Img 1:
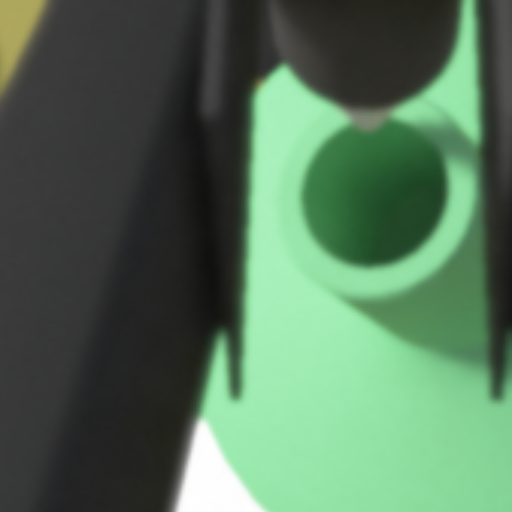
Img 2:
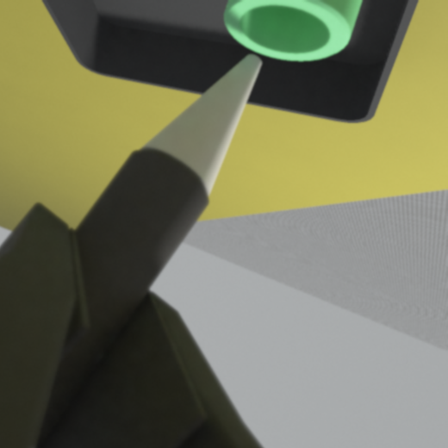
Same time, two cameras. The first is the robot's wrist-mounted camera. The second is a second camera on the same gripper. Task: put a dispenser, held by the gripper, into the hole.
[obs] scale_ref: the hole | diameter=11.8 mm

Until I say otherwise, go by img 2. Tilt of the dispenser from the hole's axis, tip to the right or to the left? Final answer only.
Right
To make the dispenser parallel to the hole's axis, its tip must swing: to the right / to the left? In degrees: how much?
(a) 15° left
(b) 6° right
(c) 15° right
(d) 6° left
a
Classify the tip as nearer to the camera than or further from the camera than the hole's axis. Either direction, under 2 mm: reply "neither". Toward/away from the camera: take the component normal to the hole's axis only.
Further
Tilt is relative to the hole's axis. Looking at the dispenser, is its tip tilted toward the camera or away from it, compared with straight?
away
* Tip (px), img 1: x=367, y=116
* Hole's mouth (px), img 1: x=374, y=191
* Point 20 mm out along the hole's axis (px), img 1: x=292, y=120
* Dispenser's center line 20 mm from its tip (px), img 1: x=367, y=29
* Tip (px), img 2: x=254, y=60
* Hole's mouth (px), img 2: x=283, y=30
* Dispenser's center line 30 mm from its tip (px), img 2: x=134, y=227
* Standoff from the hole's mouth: 2.8 mm
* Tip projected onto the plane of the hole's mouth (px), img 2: x=260, y=42
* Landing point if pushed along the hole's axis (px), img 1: x=377, y=126
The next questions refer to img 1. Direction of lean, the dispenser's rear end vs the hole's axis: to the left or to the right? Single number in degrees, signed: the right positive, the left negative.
+16
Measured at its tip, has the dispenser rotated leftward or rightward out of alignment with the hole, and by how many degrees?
Leftward, 16°
